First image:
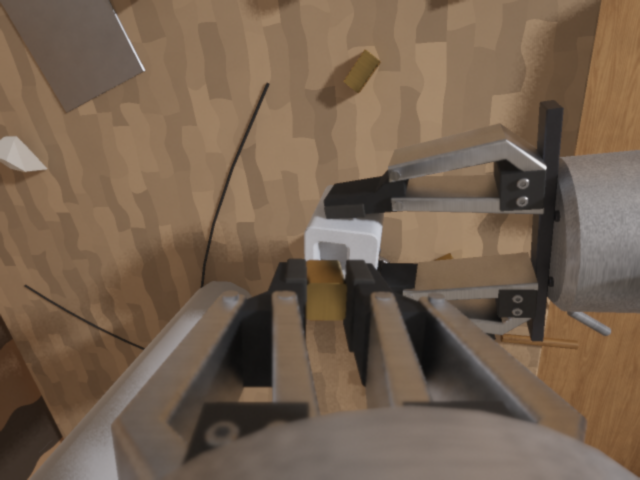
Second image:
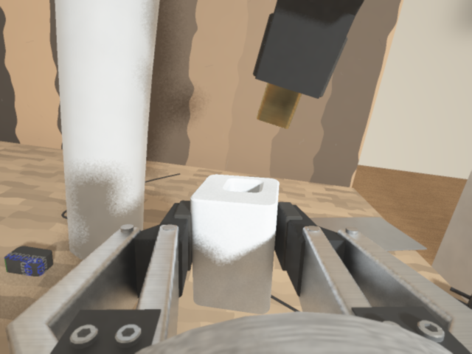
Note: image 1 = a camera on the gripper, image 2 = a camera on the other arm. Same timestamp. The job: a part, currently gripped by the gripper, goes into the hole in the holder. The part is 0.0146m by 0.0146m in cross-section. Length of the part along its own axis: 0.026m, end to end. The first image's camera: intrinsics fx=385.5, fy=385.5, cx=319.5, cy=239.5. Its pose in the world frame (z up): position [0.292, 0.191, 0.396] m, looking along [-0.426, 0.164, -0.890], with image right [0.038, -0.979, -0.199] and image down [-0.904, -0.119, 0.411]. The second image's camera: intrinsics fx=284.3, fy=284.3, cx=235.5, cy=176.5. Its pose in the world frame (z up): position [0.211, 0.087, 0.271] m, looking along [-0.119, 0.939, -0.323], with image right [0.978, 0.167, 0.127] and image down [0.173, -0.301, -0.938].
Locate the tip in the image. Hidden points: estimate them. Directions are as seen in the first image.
(322, 276)
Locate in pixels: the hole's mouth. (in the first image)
(331, 257)
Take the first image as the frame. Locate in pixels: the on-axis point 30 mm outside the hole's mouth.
(319, 294)
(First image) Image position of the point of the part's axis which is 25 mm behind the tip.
(326, 300)
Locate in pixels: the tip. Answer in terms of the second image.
(273, 118)
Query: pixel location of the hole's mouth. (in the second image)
(243, 185)
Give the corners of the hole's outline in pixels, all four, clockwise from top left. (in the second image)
(231, 179), (261, 181), (258, 191), (224, 189)
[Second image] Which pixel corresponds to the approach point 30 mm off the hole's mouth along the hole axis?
(245, 123)
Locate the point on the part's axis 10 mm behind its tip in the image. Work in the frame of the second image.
(281, 96)
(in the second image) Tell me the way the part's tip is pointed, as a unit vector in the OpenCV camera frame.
[-0.25, 0.80, 0.55]
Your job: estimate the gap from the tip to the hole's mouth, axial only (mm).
32.7 mm
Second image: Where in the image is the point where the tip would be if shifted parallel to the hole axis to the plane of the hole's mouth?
(269, 188)
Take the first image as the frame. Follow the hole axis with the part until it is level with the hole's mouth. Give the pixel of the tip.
(335, 237)
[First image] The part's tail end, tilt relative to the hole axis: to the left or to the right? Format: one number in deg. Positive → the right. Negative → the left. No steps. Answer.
9
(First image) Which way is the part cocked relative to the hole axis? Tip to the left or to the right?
left
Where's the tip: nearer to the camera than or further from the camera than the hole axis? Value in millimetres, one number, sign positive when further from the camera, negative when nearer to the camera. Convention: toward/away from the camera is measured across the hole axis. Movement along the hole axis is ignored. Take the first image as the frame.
-12.5
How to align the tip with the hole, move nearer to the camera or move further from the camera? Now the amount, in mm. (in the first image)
further, 12.5 mm
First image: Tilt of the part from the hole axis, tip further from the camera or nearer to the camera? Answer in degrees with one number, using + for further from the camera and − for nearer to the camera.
19
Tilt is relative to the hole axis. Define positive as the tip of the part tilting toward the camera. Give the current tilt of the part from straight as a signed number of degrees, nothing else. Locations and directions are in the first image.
-19
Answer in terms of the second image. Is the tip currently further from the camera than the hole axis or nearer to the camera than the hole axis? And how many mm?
nearer, 2.8 mm
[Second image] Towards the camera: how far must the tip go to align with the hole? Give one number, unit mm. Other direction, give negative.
-2.8
